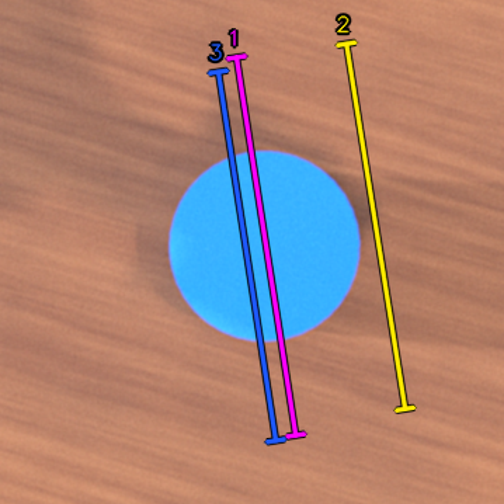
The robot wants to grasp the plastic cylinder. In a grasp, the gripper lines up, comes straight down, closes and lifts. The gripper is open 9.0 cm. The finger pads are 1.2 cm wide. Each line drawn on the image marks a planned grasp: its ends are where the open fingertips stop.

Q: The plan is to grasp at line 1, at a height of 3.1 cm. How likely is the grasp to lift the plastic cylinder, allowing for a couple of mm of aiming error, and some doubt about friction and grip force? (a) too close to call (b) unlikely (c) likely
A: c
